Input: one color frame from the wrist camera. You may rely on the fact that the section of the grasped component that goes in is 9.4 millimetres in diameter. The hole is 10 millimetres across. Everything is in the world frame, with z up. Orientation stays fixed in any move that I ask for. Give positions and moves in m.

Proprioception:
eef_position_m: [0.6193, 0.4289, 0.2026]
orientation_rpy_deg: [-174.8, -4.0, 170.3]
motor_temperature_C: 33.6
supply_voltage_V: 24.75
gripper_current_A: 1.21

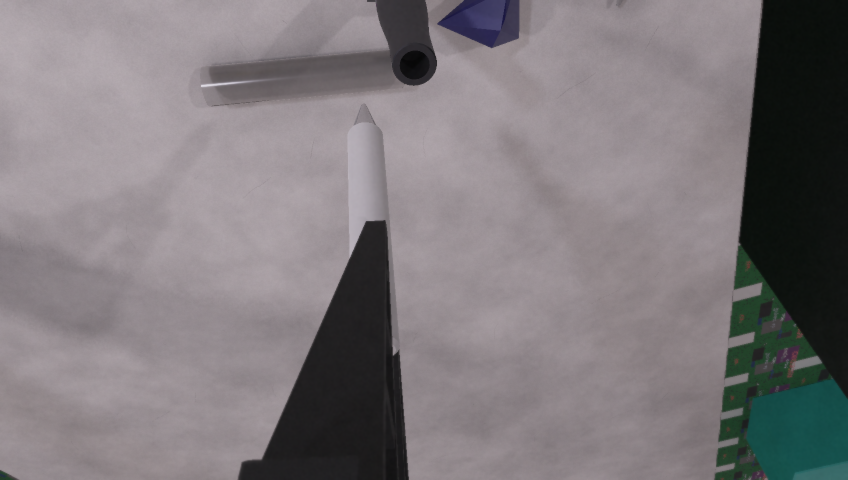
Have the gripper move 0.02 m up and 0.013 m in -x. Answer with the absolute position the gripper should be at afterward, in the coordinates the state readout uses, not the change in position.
[0.6063, 0.4289, 0.2226]
